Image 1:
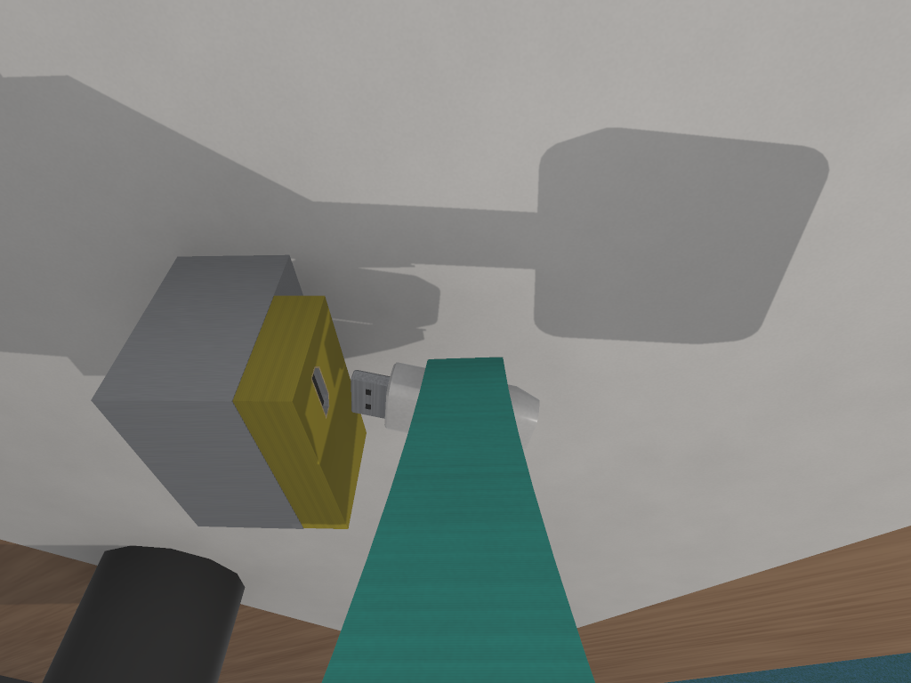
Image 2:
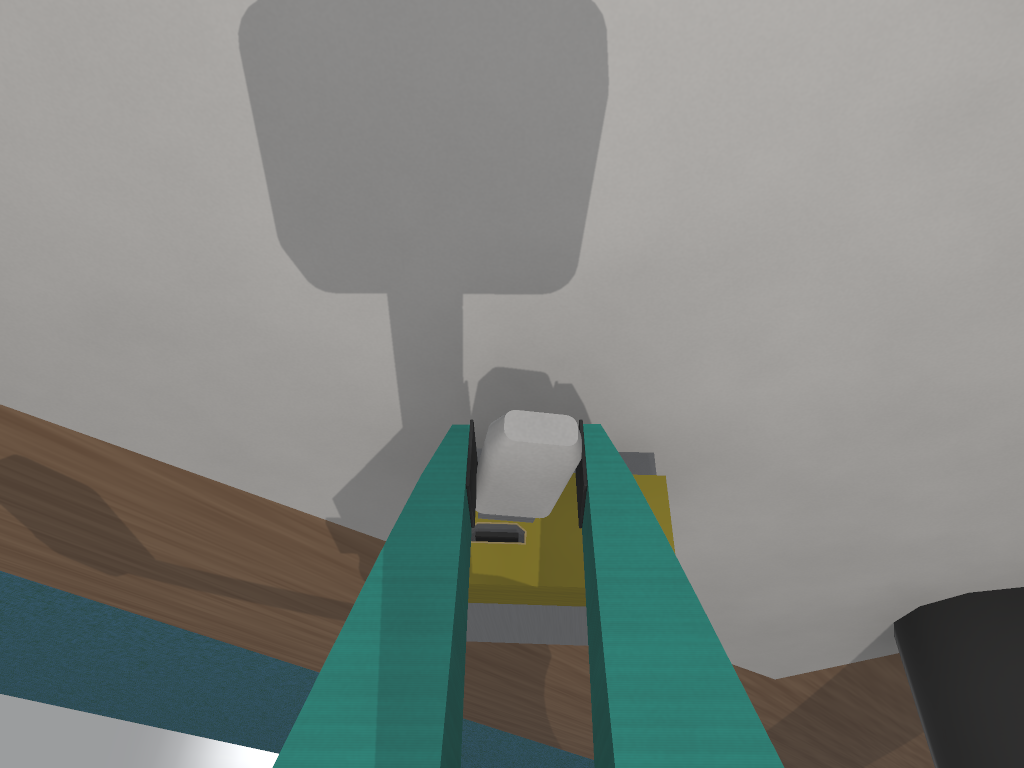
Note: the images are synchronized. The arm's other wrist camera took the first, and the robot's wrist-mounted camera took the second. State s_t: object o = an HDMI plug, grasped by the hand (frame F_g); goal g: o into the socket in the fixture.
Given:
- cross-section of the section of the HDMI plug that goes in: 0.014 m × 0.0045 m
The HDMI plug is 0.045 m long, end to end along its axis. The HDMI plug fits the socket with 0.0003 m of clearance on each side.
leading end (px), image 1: (353, 388)
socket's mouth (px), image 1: (321, 389)
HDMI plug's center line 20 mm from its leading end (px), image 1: (433, 404)
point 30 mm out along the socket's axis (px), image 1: (445, 390)
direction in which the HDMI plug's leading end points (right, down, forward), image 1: [-0.98, -0.20, 0.01]
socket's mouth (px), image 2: (496, 532)
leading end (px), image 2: (505, 512)
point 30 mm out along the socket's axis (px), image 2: (491, 472)
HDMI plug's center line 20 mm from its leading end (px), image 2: (519, 479)
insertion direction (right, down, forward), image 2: [0.02, 0.63, 0.78]
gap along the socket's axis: 7 mm
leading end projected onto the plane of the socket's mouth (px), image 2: (506, 525)
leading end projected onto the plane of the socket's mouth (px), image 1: (325, 388)

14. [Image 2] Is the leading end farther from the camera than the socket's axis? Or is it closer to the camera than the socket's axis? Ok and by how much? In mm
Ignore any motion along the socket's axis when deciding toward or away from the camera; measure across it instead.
2 mm farther

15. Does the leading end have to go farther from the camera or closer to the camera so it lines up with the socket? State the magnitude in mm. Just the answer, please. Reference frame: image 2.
2 mm closer

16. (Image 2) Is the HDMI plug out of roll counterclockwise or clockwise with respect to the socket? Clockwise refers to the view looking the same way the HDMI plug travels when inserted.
counterclockwise

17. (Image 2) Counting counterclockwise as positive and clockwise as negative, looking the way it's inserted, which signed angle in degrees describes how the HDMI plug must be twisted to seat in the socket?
-1.8°

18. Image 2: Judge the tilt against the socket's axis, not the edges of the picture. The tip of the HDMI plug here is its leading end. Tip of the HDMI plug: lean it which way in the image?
Right

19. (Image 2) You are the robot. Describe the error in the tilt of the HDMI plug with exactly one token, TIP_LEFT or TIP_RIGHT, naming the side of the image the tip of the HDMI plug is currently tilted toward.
TIP_LEFT

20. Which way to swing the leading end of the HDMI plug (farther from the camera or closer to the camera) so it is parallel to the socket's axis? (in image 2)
closer

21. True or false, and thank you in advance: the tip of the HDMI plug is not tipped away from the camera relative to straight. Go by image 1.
True

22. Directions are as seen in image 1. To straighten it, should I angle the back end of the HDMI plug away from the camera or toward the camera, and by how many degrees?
Toward the camera, 5.3 degrees
